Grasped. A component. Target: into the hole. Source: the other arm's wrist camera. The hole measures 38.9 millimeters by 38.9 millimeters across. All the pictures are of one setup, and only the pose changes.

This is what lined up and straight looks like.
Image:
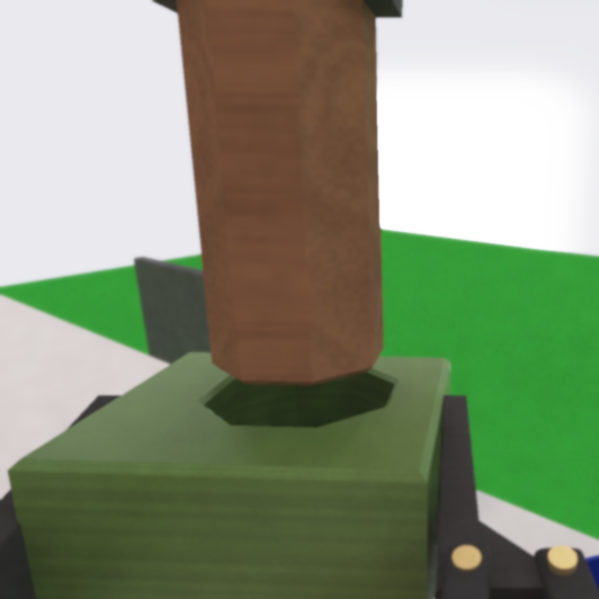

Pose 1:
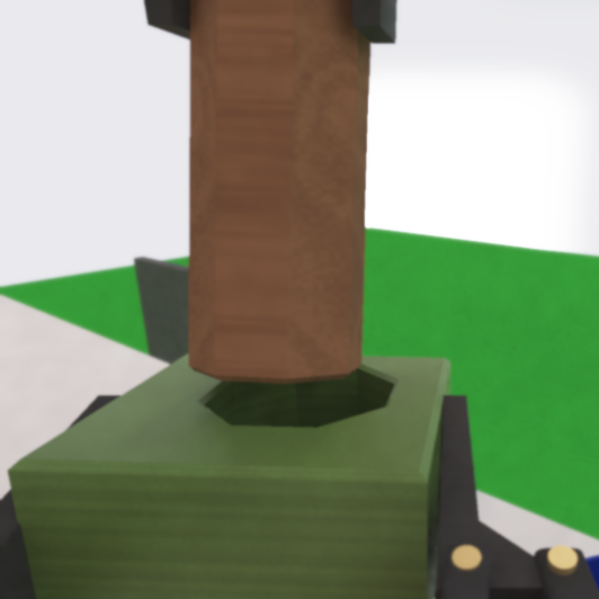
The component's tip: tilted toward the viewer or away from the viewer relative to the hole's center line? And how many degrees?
9° toward
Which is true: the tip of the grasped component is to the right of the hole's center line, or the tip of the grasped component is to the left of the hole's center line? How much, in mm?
5.1 mm left
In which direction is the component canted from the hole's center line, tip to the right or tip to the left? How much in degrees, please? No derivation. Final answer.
5° left
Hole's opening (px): [303, 389]
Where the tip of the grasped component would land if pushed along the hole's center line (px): [280, 389]

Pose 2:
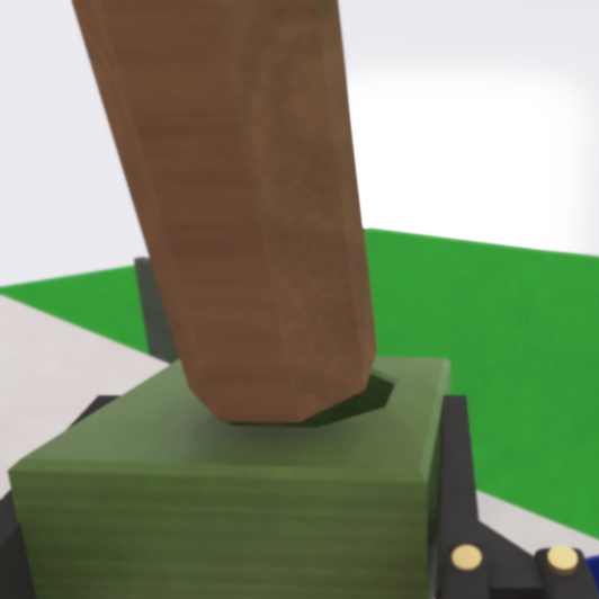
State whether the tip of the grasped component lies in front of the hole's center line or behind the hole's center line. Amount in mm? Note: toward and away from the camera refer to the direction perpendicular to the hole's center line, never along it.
12.7 mm in front
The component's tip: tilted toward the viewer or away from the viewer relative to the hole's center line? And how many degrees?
14° away
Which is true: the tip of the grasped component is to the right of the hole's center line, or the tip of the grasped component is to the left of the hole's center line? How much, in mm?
3.0 mm left
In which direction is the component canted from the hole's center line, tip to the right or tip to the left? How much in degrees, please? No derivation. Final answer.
6° right
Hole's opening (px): [303, 389]
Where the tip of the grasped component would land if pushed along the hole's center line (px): [290, 411]

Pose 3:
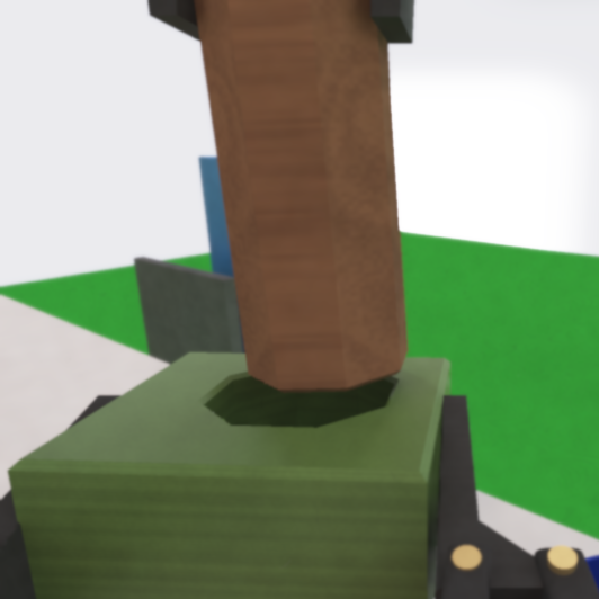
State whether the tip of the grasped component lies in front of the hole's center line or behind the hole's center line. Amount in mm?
5.0 mm behind
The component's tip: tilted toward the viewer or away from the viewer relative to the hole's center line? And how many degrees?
1° away
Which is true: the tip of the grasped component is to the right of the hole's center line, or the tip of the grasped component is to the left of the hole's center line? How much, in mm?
6.6 mm right
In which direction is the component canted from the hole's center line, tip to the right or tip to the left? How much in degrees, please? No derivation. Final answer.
3° right
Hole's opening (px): [303, 389]
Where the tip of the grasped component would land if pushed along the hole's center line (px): [332, 380]

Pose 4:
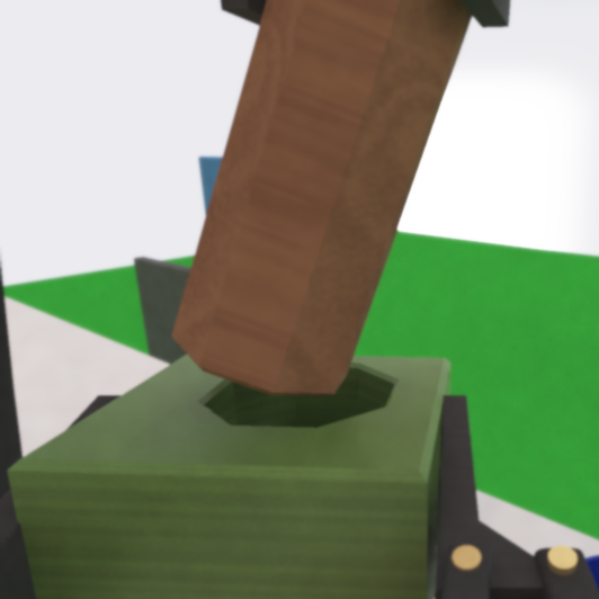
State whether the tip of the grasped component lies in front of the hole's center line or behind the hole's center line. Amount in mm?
3.0 mm in front
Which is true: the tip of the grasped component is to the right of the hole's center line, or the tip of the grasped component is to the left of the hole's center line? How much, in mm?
8.1 mm left
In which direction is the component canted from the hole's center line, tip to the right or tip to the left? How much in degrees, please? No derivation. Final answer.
20° left
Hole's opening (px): [303, 389]
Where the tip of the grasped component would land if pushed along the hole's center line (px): [265, 397]

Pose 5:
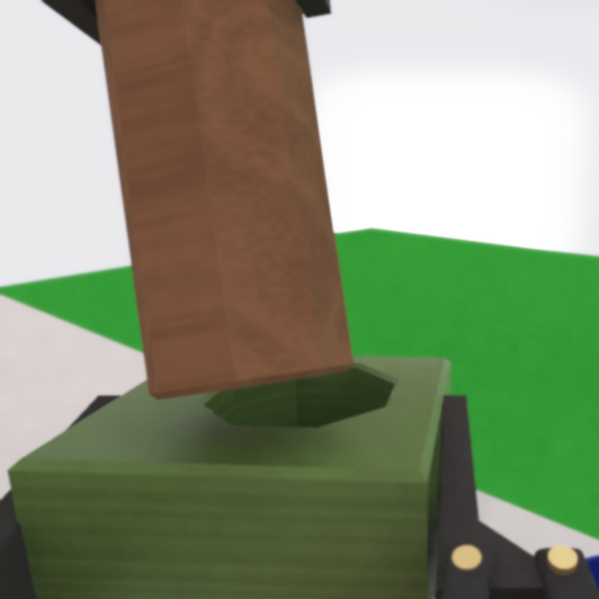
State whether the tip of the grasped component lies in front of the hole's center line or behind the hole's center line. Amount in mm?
20.2 mm in front
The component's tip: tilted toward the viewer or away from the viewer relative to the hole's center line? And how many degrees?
18° toward
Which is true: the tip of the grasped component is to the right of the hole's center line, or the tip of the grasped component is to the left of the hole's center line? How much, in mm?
9.5 mm left
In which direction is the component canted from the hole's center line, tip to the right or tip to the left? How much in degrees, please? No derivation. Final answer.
4° right
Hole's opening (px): [303, 389]
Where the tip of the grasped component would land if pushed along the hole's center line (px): [258, 429]

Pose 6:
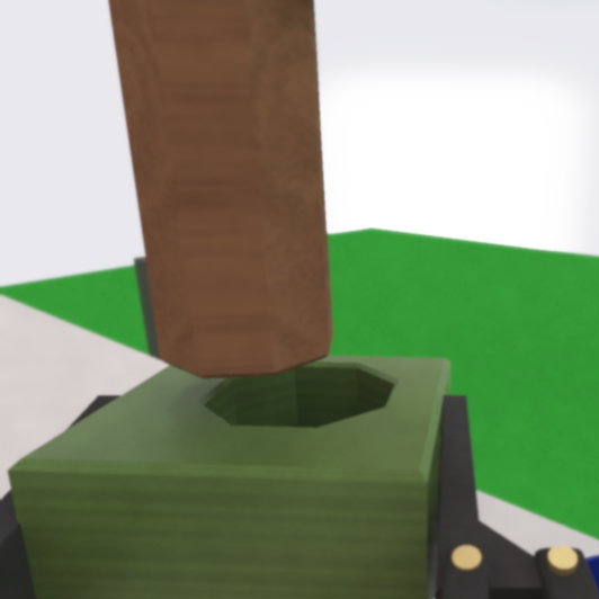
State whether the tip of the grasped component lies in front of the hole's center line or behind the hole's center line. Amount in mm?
3.2 mm behind
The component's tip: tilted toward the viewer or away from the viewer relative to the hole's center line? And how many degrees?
2° away
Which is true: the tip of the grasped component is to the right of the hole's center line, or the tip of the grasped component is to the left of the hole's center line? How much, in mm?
10.3 mm left
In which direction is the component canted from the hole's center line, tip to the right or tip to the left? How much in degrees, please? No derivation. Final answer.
1° right
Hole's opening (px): [303, 389]
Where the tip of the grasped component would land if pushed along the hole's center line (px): [256, 389]

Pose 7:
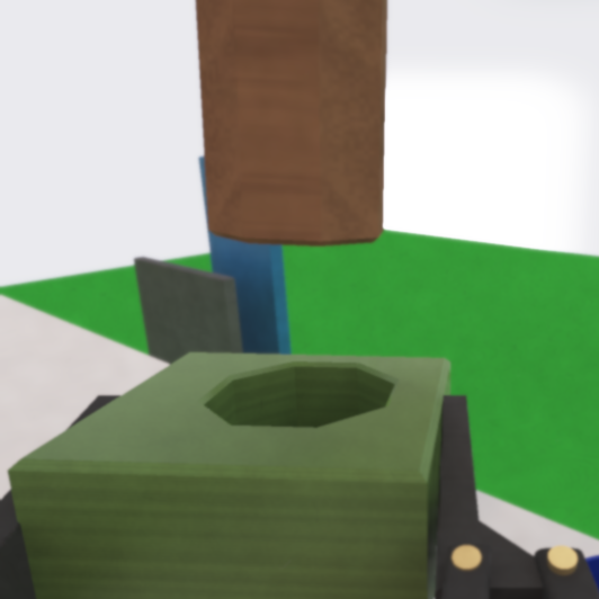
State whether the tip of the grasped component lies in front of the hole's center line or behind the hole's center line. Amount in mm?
2.5 mm behind
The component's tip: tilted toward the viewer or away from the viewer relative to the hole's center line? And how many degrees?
1° away
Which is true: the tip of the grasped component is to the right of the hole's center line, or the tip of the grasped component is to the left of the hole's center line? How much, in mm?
1.4 mm right
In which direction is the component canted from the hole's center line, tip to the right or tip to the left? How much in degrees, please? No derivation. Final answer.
2° left
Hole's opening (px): [303, 389]
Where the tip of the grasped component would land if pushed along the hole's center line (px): [309, 385]
